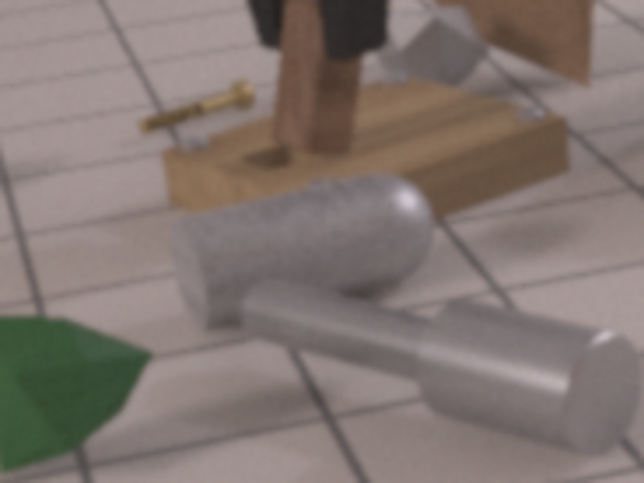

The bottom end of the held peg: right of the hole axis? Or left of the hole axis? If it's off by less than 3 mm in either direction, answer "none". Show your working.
Tip at (310, 145), hole at (281, 154)
Gap along the axis ≈ 2.2 mm
Pushed straight in, it lands at (311, 155)
Its miss has a component of 29.6 px right
Scale that way ≈ 4.67 px/mm
Offset = 29.6 / 4.67 = 6.3 mm
=> Right
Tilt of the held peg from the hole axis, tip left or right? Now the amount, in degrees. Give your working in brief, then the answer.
Tip at (310, 145)
20 mm back along its center line: (322, 51)
If it were straight, that would be at (297, 53)
The difference has a component of 24.6 px right
At about 4.77 px/mm, that's 24.6 / 4.77 = 5.2 mm
Its tail end leans asin(5.2 / 20) = 15° that way, so its tip points left
=> Left, 15 degrees
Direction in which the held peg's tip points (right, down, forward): [-0.14, 0.92, 0.36]
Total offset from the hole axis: 7.2 mm
